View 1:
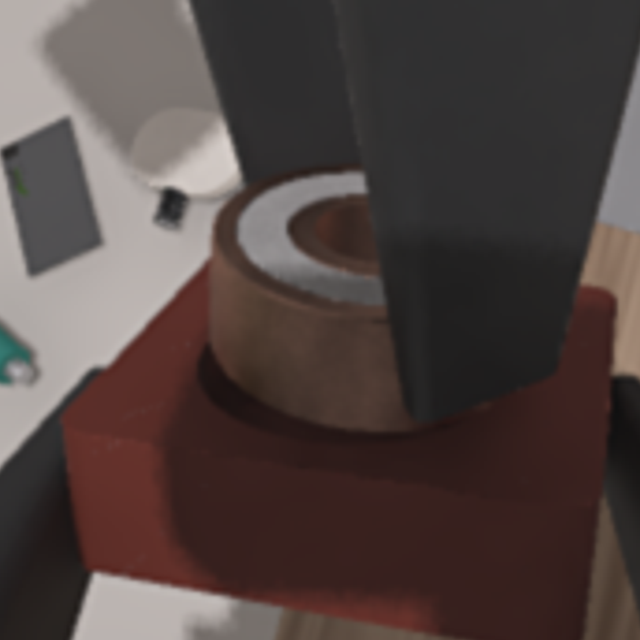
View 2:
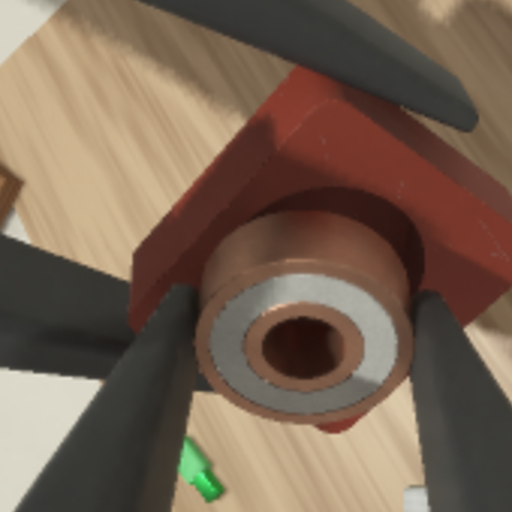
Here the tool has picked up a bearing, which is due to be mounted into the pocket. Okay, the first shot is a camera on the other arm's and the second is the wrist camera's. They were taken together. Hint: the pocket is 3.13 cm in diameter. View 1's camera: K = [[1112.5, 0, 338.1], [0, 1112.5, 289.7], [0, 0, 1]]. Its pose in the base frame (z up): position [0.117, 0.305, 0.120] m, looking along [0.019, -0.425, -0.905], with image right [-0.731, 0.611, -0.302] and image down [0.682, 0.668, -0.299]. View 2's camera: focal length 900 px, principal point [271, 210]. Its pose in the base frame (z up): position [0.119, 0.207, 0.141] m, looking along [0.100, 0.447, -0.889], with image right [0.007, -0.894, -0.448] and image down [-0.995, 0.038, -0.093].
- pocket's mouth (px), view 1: [348, 362]
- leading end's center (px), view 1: [366, 334]
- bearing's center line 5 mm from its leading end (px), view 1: [371, 291]
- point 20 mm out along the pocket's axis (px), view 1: [350, 178]
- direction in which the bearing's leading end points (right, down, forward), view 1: [-0.07, 0.86, 0.51]
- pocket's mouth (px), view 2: [324, 273]
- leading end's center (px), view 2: [304, 295]
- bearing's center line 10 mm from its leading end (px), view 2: [303, 341]
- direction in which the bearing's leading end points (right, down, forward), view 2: [0.04, -0.56, 0.82]
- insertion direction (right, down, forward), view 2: [-0.08, -0.55, 0.83]
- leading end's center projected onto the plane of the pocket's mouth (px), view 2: [300, 275]
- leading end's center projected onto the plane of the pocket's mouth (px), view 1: [366, 377]
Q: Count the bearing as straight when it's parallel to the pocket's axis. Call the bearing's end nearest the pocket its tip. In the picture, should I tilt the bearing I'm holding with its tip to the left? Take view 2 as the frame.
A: Yes
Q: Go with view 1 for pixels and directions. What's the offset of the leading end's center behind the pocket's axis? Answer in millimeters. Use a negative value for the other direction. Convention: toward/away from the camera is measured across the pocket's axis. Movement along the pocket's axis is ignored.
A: -3.2
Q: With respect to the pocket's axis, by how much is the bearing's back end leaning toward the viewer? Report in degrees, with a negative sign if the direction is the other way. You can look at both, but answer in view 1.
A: 6
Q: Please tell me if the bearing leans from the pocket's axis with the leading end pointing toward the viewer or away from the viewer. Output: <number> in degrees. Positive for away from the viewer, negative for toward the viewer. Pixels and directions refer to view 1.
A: 6
